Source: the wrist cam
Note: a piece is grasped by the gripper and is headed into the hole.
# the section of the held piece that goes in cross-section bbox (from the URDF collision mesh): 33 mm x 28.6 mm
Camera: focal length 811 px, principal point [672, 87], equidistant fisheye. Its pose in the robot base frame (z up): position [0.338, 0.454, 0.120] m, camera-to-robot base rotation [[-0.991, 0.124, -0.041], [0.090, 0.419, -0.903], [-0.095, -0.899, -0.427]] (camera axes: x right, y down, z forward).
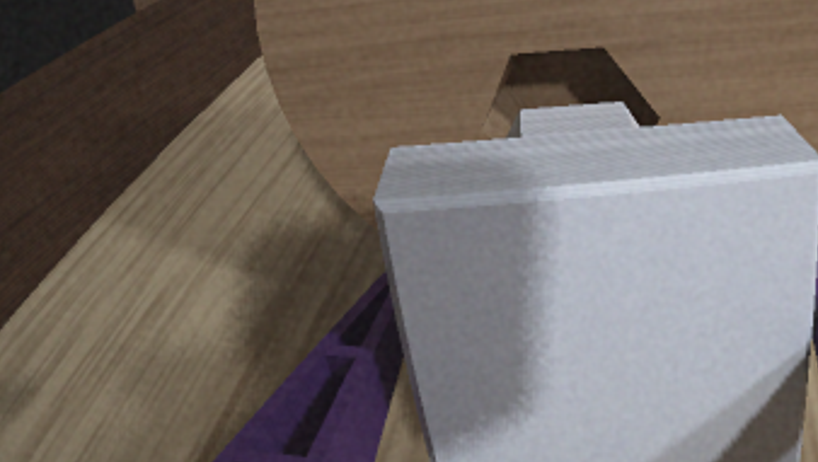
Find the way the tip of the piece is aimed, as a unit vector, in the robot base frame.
[0.12, -0.99, -0.11]

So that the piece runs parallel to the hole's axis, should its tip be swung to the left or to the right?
Right

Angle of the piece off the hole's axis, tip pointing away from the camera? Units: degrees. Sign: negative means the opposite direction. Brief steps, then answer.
Tip at [576, 184]
50 mm back along its center line: [614, 364]
If it were straight, that would be at [518, 408]
The difference has a component of 56.0 px nearer to the camera
At about 5.72 px/mm, that's 56.0 / 5.72 = 9.8 mm
Its rear end leans asin(9.8 / 50) = 11° that way, so its tip points further from the camera
So: 11

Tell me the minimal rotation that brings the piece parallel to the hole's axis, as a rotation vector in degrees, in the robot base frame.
[-6, 1, -14]

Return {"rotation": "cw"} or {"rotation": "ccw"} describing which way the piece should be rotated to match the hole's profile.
{"rotation": "ccw"}

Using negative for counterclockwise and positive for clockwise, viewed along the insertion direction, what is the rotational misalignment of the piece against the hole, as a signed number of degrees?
+5°

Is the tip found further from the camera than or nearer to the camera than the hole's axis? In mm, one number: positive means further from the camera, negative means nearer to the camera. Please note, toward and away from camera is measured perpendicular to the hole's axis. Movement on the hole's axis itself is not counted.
0.1

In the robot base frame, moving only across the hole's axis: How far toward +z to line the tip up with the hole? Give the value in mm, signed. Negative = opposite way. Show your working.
Move to the right ≈ -4.2 mm, along [-0.91, 0.12, -0.39]
Move further from the camera ≈ -0.1 mm, along [0.39, -0.05, -0.92]
z: -4.2 × -0.39 + -0.1 × -0.92 = 1.7 mm
So: 1.7

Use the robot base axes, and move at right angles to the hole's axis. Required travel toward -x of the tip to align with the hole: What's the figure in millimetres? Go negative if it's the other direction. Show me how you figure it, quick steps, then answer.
Move to the right ≈ -4.2 mm, along [-0.91, 0.12, -0.39]
Move further from the camera ≈ -0.1 mm, along [0.39, -0.05, -0.92]
x: -4.2 × -0.91 + -0.1 × 0.39 = 3.8 mm
So: -3.8

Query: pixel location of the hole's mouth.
[568, 123]

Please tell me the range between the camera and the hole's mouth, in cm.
15.2 cm

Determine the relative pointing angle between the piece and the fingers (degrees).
12

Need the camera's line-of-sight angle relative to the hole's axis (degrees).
30

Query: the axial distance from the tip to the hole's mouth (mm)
18.7

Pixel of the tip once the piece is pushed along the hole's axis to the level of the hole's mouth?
[590, 130]

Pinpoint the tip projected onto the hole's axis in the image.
[552, 176]
